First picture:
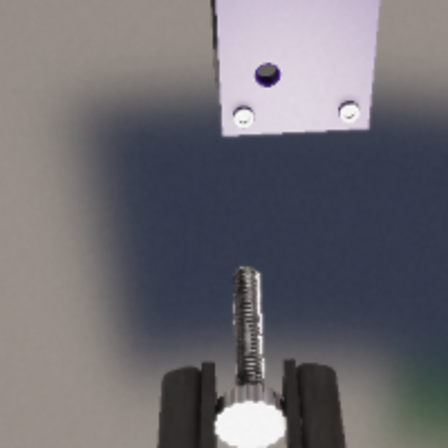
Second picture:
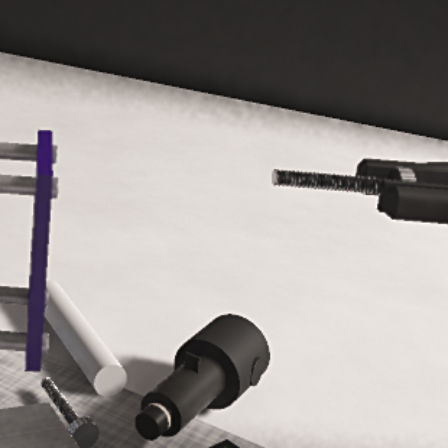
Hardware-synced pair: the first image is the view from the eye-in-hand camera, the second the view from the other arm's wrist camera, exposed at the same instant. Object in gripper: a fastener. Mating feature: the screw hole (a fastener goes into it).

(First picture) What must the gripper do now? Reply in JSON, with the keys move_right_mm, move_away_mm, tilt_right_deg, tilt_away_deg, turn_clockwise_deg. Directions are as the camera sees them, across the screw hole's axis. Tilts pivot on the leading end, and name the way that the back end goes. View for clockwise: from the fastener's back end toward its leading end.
{"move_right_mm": 10.5, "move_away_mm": -6.3, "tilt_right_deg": 2, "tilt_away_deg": 2, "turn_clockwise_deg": 0}
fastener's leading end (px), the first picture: [246, 275]
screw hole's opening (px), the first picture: [267, 75]
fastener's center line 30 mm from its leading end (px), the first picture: [249, 387]
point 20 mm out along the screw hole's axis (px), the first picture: [275, 118]
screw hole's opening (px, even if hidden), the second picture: [49, 197]
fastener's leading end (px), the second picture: [273, 177]
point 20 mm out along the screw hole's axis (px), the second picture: [119, 202]
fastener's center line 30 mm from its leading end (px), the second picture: [377, 186]
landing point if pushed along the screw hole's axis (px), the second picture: [50, 161]
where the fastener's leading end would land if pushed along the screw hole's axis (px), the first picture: [228, 104]

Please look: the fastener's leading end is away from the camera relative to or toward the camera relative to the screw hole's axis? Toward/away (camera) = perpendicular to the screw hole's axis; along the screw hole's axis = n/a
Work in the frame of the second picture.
away
